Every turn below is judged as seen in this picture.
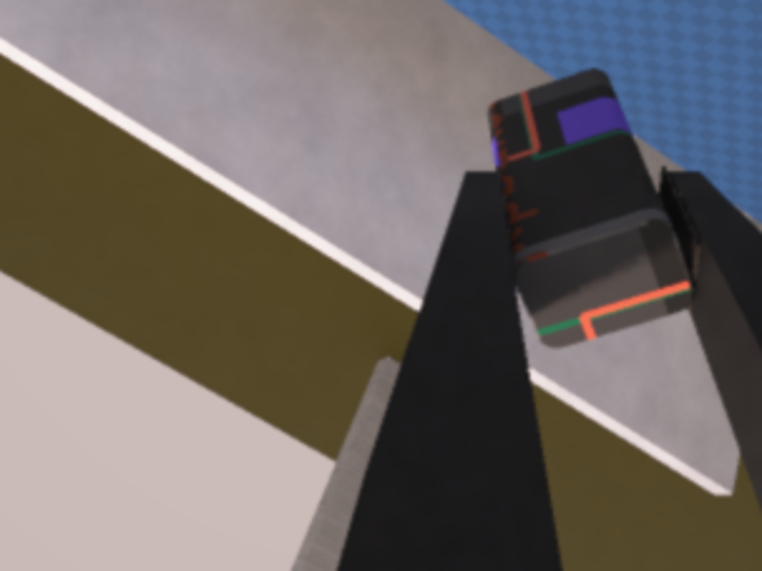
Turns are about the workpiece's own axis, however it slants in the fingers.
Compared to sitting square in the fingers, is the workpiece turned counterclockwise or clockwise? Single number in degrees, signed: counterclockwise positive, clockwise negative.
21
